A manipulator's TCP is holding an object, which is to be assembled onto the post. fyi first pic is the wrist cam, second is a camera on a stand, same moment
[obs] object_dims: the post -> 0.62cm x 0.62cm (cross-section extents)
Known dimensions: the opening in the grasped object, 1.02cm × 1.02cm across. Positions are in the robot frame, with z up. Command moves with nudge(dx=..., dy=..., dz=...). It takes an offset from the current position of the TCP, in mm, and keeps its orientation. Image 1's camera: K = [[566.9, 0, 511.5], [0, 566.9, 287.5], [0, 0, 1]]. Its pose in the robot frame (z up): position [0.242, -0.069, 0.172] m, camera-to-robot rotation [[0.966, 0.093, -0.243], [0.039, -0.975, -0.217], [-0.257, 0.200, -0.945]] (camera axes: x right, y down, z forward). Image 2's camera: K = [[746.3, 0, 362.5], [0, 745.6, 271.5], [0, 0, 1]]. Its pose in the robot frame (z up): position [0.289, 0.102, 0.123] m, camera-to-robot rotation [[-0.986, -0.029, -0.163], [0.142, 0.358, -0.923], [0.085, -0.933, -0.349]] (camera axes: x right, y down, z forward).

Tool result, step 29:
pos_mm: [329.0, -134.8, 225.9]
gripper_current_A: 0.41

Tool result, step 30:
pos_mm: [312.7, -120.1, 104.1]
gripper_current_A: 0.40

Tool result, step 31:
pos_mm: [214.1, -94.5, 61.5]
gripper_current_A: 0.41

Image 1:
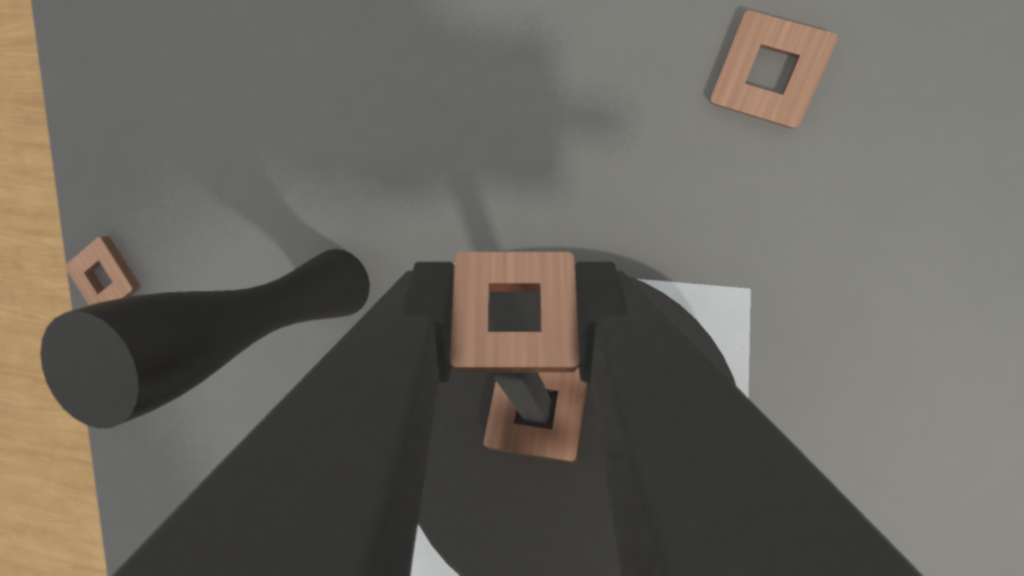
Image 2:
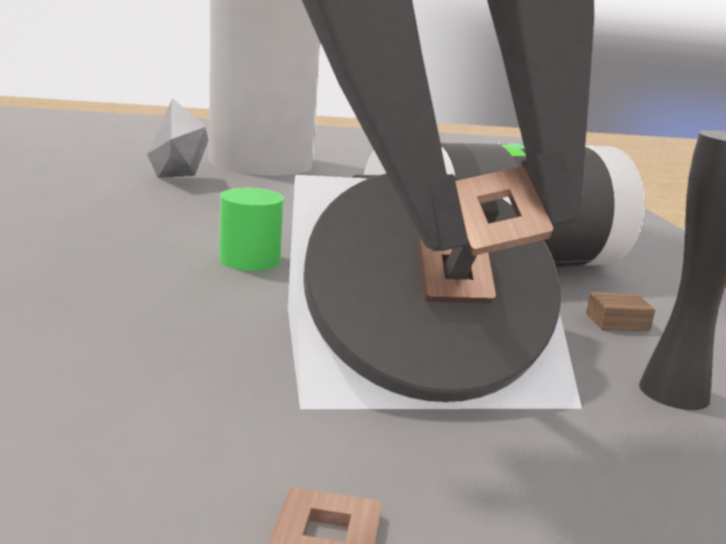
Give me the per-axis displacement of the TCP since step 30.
[-98.6, 25.6, -42.6]
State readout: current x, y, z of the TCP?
[214.1, -94.5, 61.5]
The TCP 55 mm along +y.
nudge(dx=0.0, dy=55.0, dz=0.0)
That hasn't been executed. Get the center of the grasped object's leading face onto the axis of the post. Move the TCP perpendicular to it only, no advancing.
nudge(dx=-0.3, dy=-6.7, dz=5.1)
